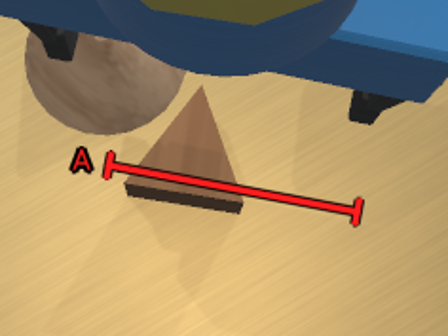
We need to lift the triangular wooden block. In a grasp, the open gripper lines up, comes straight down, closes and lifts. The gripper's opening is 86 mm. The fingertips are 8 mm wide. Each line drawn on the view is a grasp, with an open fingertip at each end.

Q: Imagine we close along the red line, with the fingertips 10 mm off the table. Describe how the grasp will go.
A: It's held firmly, and lifts cleanly.
